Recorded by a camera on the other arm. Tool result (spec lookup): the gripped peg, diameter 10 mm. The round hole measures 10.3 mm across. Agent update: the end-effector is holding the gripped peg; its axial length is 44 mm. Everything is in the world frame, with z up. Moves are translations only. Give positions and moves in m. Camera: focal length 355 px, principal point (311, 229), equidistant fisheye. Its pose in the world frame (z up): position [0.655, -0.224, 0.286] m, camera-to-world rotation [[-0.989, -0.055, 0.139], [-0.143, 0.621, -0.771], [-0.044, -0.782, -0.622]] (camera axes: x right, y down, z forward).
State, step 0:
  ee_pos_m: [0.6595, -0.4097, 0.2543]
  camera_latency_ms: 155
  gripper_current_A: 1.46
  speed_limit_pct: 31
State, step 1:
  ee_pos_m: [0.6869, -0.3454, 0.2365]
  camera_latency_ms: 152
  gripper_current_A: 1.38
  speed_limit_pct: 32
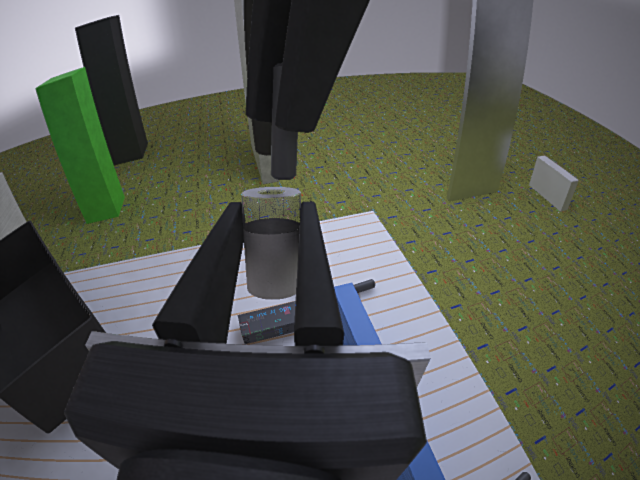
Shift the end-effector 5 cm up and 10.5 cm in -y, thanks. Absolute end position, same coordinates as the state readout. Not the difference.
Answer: [0.6869, -0.4504, 0.2865]
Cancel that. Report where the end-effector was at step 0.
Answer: [0.6595, -0.4097, 0.2543]
